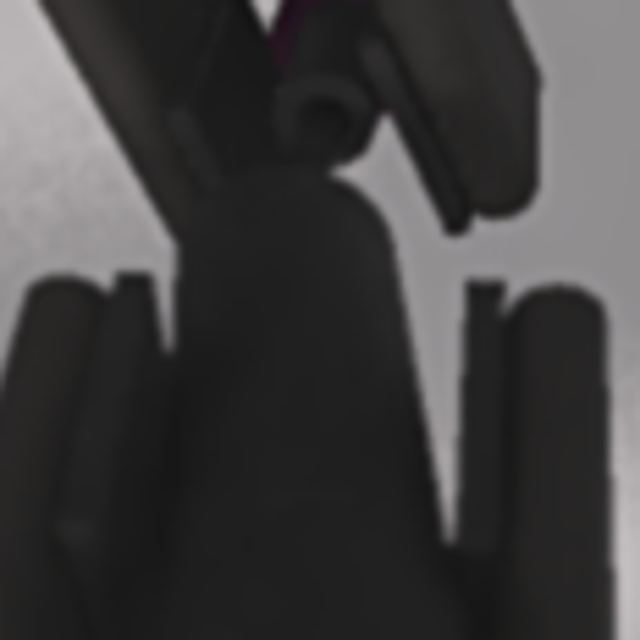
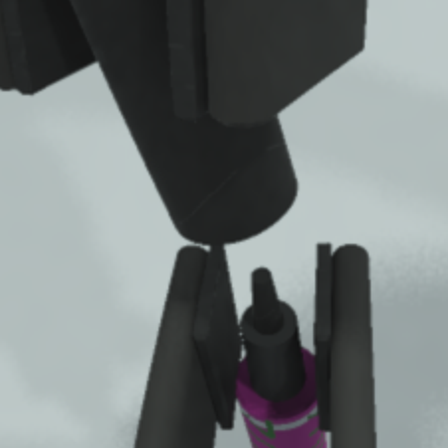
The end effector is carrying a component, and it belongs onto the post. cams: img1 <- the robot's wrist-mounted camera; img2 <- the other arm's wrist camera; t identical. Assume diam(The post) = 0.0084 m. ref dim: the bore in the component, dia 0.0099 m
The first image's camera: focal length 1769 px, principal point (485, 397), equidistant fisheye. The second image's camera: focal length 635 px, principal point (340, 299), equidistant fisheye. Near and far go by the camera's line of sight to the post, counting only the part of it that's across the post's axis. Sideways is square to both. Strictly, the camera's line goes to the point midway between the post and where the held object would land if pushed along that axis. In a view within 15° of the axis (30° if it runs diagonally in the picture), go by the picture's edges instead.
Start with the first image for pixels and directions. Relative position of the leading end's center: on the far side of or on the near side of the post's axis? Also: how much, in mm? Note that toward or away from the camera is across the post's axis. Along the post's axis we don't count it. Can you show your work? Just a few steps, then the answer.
The first image: leading end at (285, 263), post at (301, 182)
The second image: leading end at (235, 201), post at (261, 275)
Let g be the gap along the axis, d the offset away from the first image's camera, and s the offset to the right in the first image
s ≈ 0.7 mm
In the first image it looks 4.8 mm out along the axis: 0.47 g + 0.88 d - 0.01 s = 4.8
In the second image it looks -1.5 mm across the axis (right is positive): 0.8 d - 0.6 s = -1.5
Solving: g = 12.8 mm, d = -1.4 mm
Answer: 1.4 mm to the near side

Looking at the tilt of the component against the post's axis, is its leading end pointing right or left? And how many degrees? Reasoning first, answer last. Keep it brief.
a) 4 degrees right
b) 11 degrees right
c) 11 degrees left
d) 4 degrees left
Leading end at (285, 263)
30 mm back along its center line: (310, 582)
If it were straight, that would be at (178, 579)
The difference has a component of 125.4 px right
At about 21.76 px/mm, that's 125.4 / 21.76 = 5.8 mm
Its rear end leans asin(5.8 / 30) = 11° that way, so its leading end points left
Answer: c
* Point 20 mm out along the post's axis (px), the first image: (245, 339)
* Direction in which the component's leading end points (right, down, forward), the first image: [-0.13, -0.55, 0.82]
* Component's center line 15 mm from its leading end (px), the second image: (187, 76)
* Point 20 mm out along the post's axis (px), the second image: (241, 143)
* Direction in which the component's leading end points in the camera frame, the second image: [0.18, 0.65, 0.74]
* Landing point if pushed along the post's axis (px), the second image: (249, 278)
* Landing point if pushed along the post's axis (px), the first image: (317, 170)
